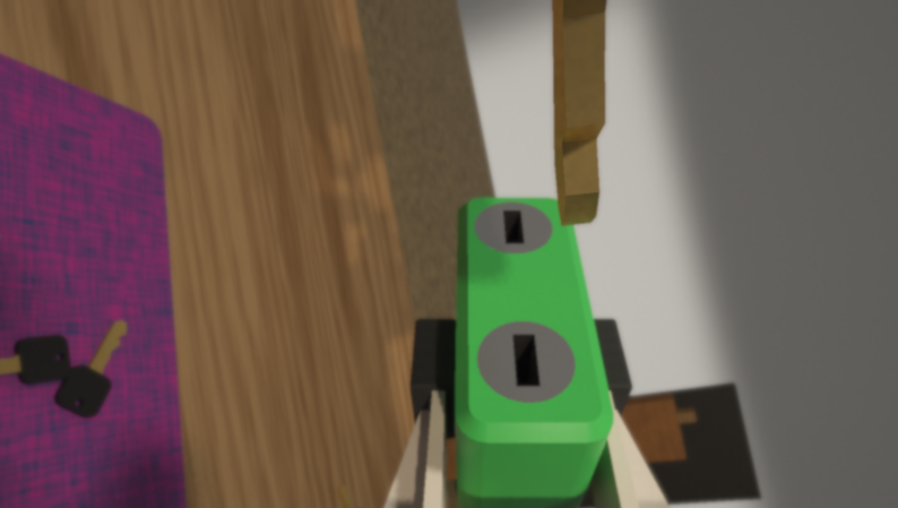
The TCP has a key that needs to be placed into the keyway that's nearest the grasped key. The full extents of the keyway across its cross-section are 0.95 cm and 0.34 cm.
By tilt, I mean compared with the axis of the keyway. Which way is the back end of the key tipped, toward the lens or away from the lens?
Toward the lens
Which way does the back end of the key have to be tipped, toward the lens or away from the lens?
Away from the lens
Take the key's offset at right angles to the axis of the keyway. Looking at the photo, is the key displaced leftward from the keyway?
No
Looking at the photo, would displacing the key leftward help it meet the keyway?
Yes
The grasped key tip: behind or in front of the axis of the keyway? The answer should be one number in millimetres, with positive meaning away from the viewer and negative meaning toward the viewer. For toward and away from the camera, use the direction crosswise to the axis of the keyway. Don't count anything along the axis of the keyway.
-7
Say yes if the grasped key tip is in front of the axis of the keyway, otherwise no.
Yes
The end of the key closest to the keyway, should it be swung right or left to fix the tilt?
It should be swung left.
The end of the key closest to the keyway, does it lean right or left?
It leans right.
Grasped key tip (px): (574, 214)
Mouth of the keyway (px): (525, 359)
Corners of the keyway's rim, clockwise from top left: (512, 334), (534, 334), (540, 386), (516, 386)
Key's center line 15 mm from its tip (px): (578, 68)
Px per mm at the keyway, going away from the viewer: 5.5
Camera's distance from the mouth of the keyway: 8.3 cm
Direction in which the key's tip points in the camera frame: [0.14, 0.63, 0.76]
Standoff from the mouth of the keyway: 34 mm
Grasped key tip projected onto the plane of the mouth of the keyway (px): (538, 402)
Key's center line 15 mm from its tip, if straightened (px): (604, 60)
